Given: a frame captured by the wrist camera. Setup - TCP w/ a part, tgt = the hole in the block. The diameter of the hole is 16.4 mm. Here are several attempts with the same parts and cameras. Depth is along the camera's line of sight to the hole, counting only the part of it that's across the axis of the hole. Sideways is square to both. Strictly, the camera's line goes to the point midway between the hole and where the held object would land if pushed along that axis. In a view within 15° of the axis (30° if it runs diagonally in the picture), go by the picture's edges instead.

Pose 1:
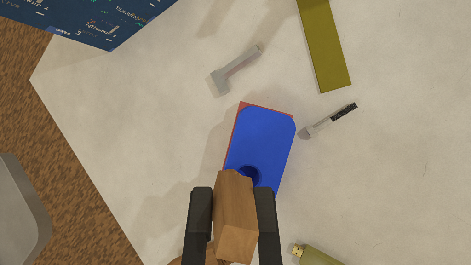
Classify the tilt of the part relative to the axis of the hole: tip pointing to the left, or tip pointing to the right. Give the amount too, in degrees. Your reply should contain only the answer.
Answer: left, 2 degrees
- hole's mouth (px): [247, 178]

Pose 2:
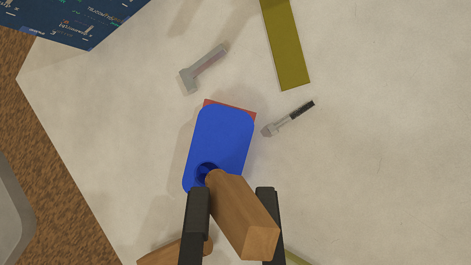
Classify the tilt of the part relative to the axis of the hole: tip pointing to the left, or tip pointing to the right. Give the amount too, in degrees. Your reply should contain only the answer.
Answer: left, 17 degrees
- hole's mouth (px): [207, 174]

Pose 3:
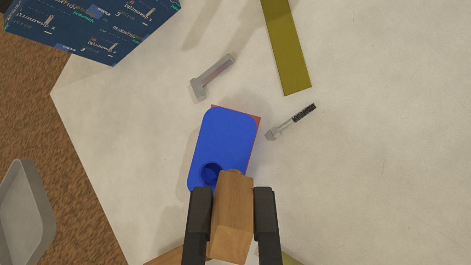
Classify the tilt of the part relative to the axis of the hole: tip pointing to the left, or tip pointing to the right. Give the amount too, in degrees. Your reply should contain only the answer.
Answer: left, 7 degrees
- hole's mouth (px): [211, 174]

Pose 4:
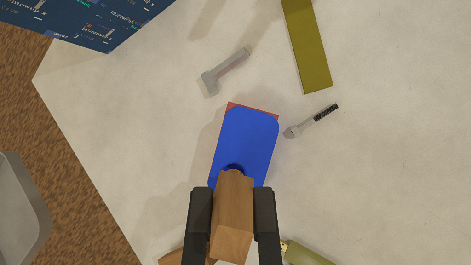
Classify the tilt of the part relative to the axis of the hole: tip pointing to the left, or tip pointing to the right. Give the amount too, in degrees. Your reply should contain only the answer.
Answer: 0 degrees
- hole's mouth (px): [233, 175]

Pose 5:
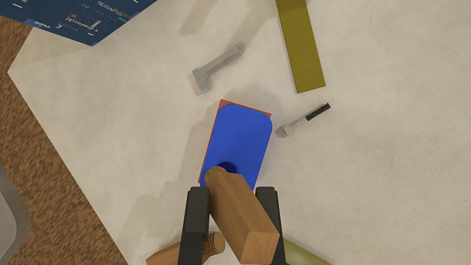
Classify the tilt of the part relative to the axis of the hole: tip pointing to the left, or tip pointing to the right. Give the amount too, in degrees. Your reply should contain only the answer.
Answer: left, 14 degrees
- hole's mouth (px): [225, 174]

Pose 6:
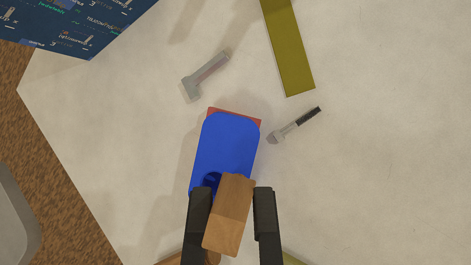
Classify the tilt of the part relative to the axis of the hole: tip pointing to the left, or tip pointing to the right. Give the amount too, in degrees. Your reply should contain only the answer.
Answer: right, 5 degrees
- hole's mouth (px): [214, 184]

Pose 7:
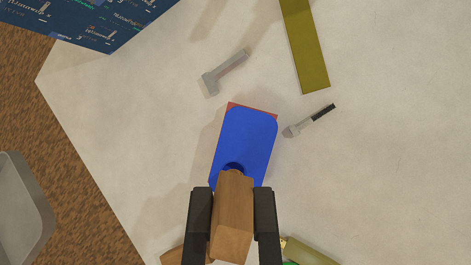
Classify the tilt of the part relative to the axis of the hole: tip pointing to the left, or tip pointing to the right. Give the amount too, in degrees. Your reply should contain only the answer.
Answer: 0 degrees
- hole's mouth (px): [233, 173]

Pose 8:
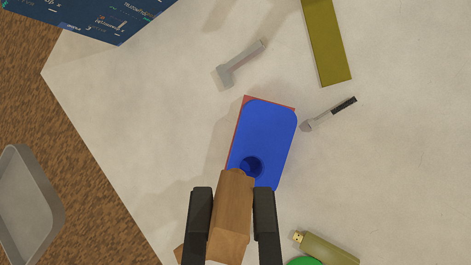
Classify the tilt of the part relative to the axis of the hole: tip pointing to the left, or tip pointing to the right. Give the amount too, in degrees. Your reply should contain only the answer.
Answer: right, 2 degrees
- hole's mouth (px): [251, 168]
